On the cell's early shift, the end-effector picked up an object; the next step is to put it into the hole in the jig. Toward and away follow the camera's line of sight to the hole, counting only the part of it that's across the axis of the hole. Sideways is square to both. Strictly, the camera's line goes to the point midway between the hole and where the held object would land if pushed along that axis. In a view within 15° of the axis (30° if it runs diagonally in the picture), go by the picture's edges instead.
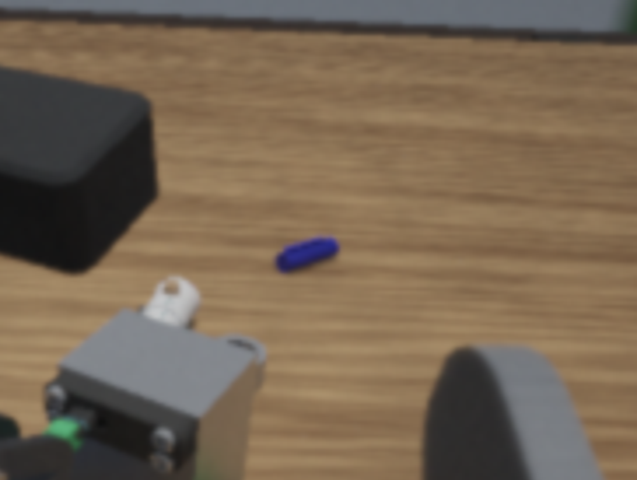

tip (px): (85, 413)
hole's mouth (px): (92, 420)
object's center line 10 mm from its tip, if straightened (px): (65, 432)
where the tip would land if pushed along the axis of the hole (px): (87, 411)
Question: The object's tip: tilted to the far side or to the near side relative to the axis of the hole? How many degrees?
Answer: Hard to tell from this view: probably between 15° to the near side and 19° to the far side. I'd look again from closer, or from another side.
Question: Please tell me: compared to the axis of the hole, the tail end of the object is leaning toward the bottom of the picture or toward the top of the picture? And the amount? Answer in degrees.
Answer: down, 3°
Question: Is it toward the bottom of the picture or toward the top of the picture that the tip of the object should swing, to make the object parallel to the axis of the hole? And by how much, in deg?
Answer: down, 3°
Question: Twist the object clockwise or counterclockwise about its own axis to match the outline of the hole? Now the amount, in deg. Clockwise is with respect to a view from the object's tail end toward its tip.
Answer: Unclear from this view: somewhere between 32° clockwise and 8° counterclockwise. I'd look again from closer, or from another side.
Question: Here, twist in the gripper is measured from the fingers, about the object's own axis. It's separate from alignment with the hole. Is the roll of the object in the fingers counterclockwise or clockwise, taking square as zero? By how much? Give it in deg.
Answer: Hard to tell from this view: somewhere between 14° clockwise and 26° counterclockwise. I'd look again from closer, or from another side.
